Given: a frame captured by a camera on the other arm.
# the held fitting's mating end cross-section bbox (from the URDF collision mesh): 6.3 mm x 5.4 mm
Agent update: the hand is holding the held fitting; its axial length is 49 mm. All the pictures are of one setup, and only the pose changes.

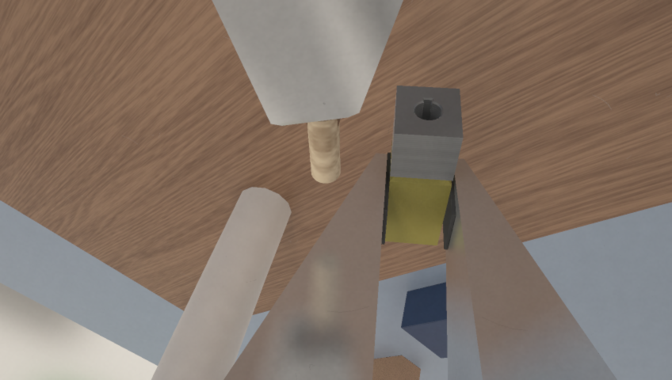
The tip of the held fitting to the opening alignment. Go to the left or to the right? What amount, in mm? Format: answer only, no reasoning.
right, 19.4 mm

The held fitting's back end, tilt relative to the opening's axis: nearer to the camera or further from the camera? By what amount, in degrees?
further, 1°

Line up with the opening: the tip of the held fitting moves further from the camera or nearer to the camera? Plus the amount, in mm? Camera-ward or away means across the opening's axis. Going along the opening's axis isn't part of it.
further, 19.5 mm
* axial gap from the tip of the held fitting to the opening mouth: 0.2 mm

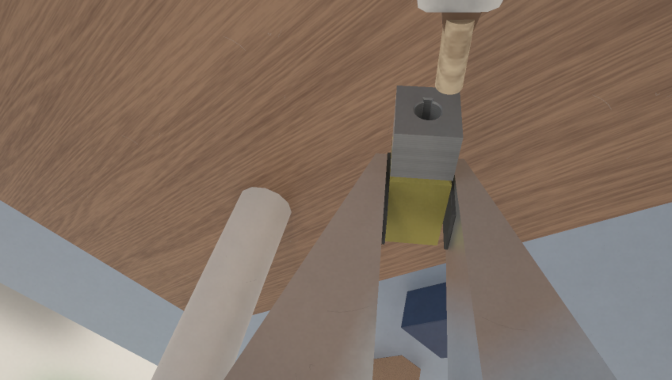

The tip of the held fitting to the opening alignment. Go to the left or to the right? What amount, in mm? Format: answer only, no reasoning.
left, 3.2 mm

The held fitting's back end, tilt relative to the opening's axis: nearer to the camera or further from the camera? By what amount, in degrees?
further, 3°

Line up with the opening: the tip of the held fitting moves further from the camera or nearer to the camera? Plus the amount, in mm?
nearer, 0.9 mm
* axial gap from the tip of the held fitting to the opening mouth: 5.9 mm

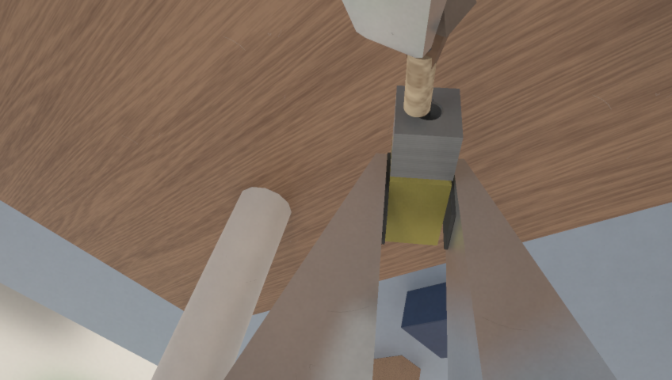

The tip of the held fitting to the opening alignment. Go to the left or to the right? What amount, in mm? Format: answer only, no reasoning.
right, 2.4 mm

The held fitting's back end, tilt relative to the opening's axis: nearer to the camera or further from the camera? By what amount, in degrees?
nearer, 6°

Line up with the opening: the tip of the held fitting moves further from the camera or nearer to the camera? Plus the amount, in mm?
further, 1.8 mm
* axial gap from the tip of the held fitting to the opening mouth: 1.8 mm

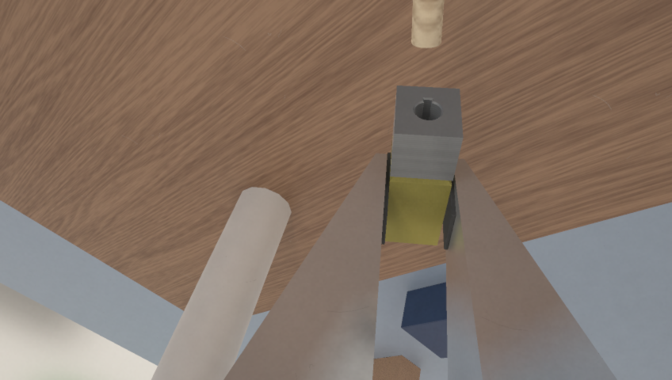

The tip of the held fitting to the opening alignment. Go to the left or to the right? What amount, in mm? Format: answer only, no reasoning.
right, 2.3 mm

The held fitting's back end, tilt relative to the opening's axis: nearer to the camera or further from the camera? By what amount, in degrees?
further, 14°
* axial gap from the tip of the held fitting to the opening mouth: 16.0 mm

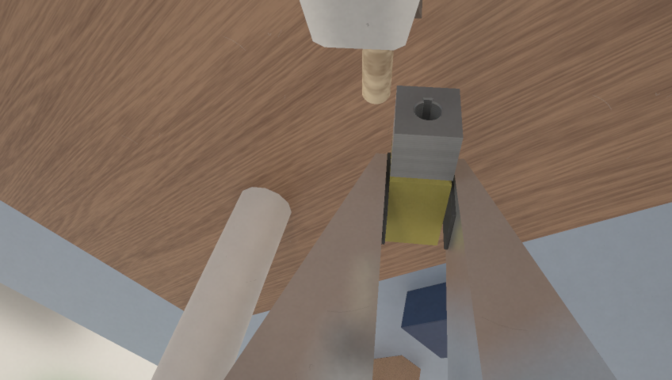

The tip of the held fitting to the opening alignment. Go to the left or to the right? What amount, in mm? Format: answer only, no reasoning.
right, 10.7 mm

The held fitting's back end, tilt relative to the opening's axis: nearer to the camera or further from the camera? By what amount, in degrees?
nearer, 12°

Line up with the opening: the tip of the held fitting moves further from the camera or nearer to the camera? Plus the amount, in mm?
further, 5.6 mm
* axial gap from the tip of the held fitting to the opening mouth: 7.9 mm

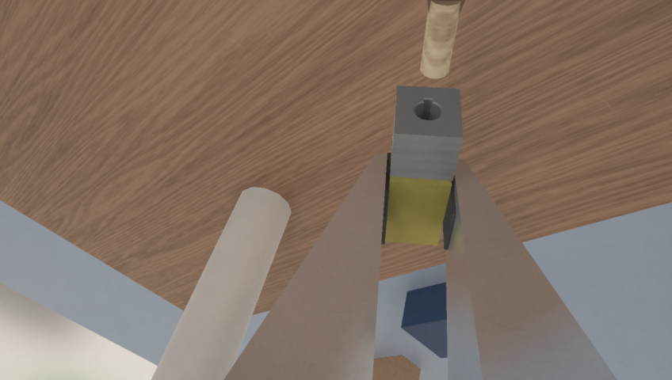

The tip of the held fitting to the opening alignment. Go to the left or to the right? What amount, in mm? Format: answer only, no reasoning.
0.0 mm

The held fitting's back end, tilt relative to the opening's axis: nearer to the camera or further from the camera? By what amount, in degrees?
0°

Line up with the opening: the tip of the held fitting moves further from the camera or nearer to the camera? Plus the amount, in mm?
0.0 mm
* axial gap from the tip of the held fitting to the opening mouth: 10.0 mm

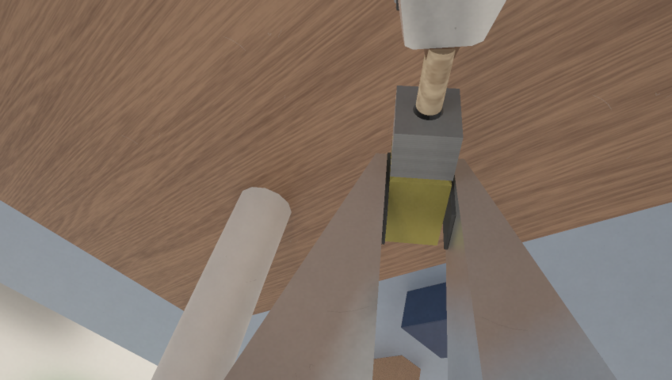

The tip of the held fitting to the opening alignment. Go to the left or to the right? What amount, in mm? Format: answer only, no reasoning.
0.0 mm

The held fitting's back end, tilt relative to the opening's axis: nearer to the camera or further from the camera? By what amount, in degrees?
nearer, 1°

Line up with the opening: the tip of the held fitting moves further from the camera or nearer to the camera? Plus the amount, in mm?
further, 0.1 mm
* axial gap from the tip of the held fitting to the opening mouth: 1.0 mm

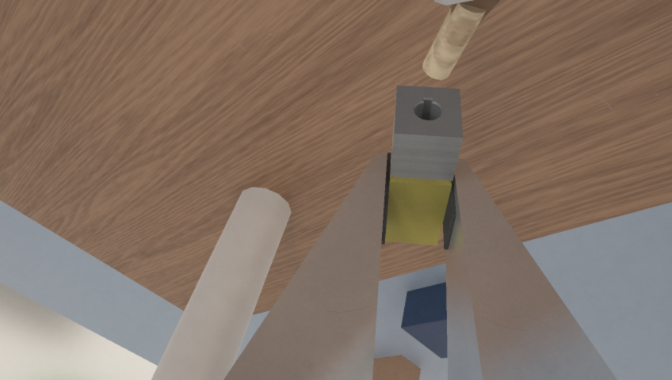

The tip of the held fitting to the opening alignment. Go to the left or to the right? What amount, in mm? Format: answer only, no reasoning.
left, 0.2 mm

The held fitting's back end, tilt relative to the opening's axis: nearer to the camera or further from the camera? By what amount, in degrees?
nearer, 3°

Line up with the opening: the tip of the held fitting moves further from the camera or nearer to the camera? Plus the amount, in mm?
further, 2.1 mm
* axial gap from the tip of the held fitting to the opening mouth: 11.8 mm
